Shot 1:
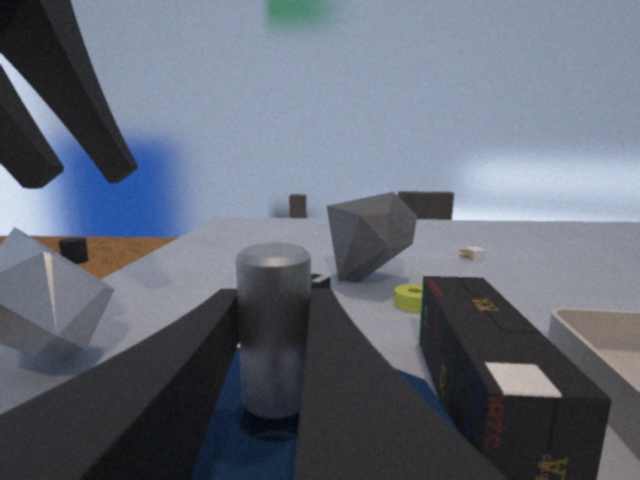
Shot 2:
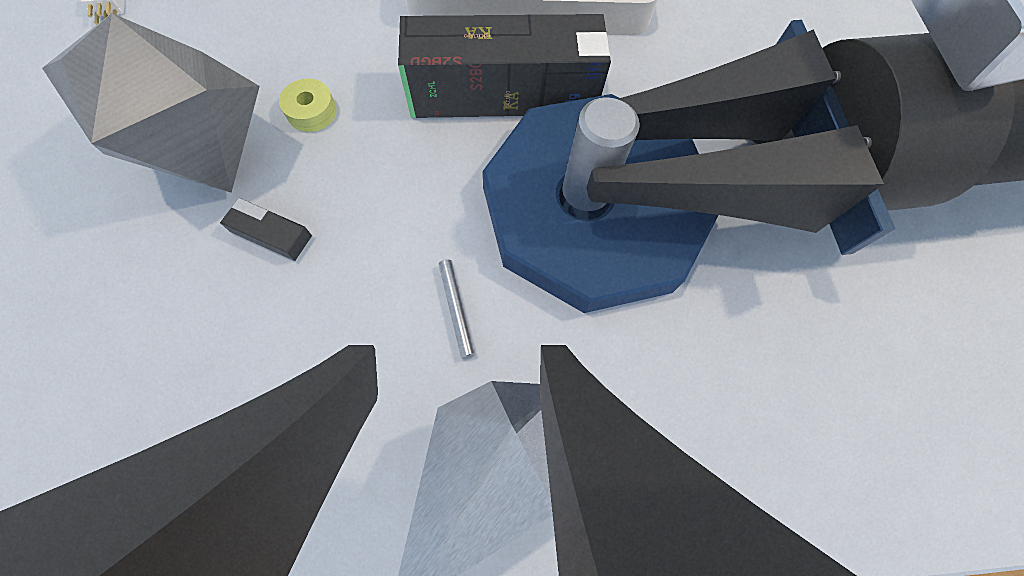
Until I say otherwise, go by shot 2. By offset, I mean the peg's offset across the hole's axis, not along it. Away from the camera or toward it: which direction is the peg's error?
Toward the camera.
